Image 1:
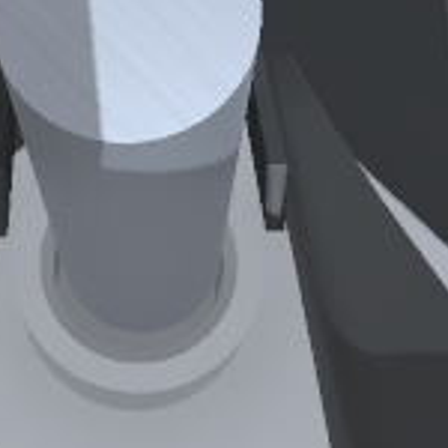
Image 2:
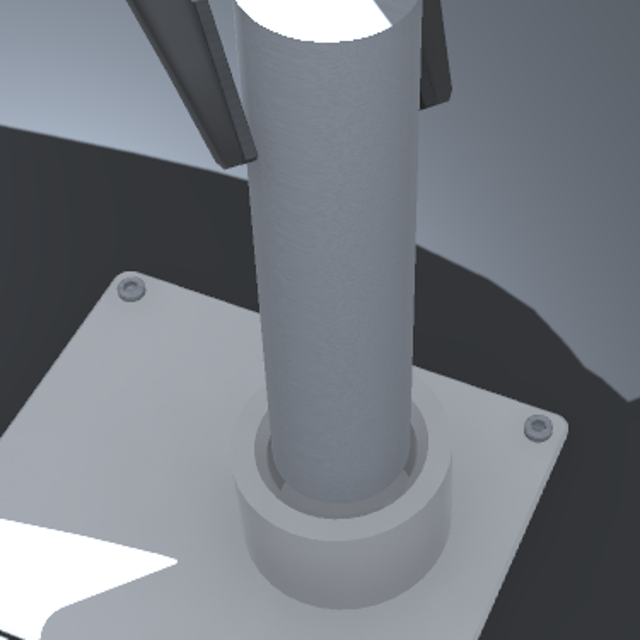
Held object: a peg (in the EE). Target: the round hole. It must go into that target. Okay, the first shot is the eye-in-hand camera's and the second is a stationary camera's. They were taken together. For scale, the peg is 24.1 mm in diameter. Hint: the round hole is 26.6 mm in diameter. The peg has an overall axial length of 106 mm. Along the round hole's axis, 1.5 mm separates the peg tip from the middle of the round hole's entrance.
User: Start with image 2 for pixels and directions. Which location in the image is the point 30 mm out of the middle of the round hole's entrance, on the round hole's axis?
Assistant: (333, 342)
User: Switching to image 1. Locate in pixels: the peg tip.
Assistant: (141, 252)
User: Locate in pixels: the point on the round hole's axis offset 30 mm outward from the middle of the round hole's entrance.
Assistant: (142, 217)
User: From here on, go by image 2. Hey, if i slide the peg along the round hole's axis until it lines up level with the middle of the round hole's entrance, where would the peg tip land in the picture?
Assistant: (341, 448)
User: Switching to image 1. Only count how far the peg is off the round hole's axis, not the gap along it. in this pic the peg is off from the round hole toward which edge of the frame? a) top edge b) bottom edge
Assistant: a
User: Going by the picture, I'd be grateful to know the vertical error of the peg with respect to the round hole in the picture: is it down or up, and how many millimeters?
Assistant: Up, 1.1 mm
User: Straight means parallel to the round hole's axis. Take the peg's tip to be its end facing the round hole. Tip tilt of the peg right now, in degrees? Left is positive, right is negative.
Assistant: -2°
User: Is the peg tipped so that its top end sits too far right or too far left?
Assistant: left
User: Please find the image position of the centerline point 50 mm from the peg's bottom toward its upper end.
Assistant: (136, 170)
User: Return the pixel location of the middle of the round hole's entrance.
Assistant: (138, 261)
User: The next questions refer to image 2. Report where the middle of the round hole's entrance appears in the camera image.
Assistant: (341, 443)
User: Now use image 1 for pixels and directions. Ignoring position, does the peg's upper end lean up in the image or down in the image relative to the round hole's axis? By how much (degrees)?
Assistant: 0°
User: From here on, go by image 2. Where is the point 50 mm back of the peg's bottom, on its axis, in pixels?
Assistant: (335, 261)
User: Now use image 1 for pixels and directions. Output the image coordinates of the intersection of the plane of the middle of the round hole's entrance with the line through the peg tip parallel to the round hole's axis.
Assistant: (141, 254)
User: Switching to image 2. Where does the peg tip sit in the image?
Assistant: (341, 444)
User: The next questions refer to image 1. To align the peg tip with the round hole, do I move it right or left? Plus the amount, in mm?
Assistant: left, 0.4 mm
